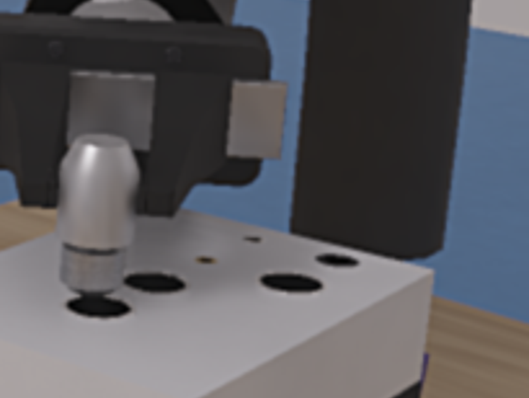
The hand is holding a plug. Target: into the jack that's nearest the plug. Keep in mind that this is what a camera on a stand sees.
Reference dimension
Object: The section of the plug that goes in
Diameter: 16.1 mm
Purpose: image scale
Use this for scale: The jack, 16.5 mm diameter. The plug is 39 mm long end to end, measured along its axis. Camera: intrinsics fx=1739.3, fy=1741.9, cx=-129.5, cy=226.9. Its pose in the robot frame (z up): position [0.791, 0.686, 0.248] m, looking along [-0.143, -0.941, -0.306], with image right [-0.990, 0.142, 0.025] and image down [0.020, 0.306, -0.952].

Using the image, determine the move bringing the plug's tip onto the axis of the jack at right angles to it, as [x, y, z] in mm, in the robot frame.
[-2.2, 0.8, 0.0]
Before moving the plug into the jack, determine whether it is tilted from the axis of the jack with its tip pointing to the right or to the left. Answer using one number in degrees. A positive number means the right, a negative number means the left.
-1
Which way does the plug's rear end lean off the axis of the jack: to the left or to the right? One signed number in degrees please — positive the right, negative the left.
1
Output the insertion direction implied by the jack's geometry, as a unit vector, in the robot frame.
[0.00, 0.00, -1.00]
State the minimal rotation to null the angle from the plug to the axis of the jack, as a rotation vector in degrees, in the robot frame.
[0, 0, 0]
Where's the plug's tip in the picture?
(90, 289)
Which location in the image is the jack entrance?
(98, 307)
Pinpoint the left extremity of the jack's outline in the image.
(65, 304)
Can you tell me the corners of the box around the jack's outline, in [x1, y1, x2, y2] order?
[65, 295, 131, 318]
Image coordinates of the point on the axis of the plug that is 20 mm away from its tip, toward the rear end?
(96, 213)
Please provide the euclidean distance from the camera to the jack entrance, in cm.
44.3 cm
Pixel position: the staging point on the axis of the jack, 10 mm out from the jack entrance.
(100, 269)
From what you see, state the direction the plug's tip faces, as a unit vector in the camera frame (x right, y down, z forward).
[-0.03, 0.95, 0.31]
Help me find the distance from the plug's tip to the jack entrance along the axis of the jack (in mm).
4.6
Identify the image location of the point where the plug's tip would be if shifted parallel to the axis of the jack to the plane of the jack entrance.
(89, 306)
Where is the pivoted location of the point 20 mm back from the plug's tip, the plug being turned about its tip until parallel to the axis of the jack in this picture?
(95, 213)
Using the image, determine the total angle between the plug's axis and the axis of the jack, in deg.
1
